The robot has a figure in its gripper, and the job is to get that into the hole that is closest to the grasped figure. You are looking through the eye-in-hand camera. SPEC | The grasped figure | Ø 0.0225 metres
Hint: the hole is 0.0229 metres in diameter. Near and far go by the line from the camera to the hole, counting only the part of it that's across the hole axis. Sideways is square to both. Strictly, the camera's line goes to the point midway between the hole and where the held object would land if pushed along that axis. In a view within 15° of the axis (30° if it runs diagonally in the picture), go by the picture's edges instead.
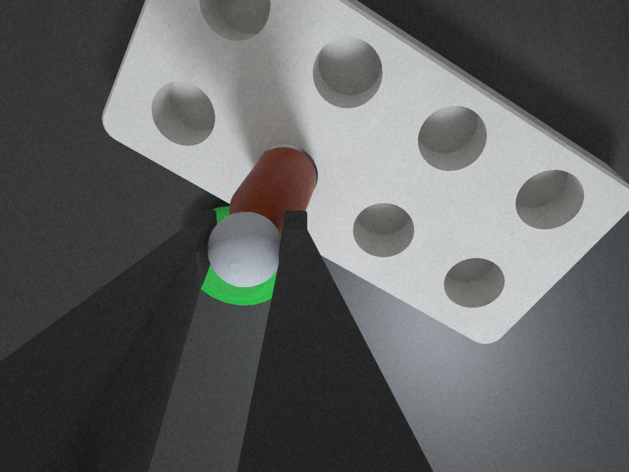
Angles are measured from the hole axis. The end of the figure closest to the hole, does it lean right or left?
It leans right.
